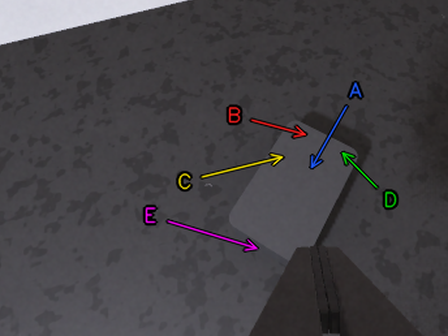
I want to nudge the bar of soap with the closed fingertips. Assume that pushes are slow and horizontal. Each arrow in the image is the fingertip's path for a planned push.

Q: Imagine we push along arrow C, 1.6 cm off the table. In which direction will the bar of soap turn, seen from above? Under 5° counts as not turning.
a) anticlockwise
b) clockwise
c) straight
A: b
